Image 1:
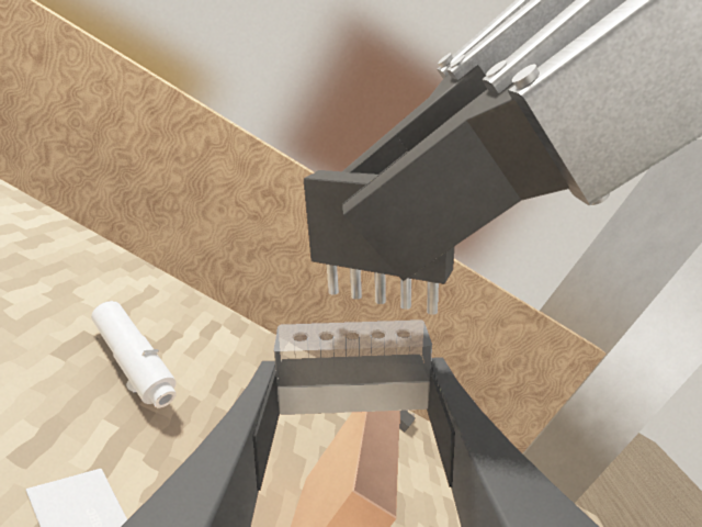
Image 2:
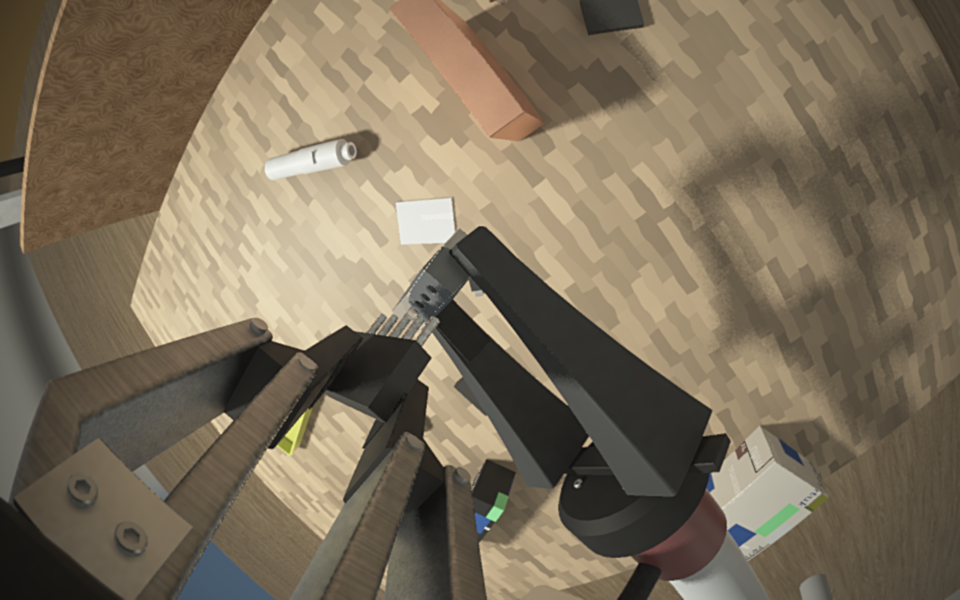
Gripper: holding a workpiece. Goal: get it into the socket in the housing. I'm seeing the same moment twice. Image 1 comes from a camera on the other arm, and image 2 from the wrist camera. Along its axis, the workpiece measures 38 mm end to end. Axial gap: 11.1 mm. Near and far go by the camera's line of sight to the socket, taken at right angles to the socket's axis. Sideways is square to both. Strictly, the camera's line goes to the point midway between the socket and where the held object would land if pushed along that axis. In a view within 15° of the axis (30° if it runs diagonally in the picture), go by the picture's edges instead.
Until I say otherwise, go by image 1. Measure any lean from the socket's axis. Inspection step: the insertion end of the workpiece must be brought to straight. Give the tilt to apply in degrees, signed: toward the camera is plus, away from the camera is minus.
2.9°
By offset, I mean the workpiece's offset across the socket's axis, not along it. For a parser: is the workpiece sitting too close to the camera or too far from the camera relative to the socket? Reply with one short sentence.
It is too far from the camera.
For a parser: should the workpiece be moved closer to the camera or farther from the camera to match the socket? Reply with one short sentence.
It should be moved closer to the camera.
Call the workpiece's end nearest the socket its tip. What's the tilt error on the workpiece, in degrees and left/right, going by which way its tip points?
2.1° right
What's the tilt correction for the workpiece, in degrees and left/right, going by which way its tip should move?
2.1° left
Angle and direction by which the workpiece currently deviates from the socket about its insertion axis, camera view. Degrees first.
28.3° clockwise
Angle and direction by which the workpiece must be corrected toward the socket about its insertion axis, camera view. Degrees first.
28.3° counterclockwise
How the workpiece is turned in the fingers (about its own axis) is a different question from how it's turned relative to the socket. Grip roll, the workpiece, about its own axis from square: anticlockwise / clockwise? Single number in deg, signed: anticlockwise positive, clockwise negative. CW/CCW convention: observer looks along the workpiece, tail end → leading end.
-28.3
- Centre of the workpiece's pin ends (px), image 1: (380, 301)
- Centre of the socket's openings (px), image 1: (352, 334)
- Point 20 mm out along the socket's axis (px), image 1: (351, 276)
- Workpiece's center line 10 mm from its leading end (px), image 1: (379, 272)
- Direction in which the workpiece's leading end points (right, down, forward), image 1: [0.05, 0.90, 0.44]
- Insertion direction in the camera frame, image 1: [0.01, 0.92, 0.39]
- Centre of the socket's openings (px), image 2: (419, 305)
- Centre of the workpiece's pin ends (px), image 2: (407, 317)
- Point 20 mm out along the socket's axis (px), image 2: (388, 342)
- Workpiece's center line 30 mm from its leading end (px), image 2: (358, 383)
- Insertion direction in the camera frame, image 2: [0.51, -0.68, 0.52]
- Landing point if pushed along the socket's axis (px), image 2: (424, 296)
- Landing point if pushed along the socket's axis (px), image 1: (380, 333)
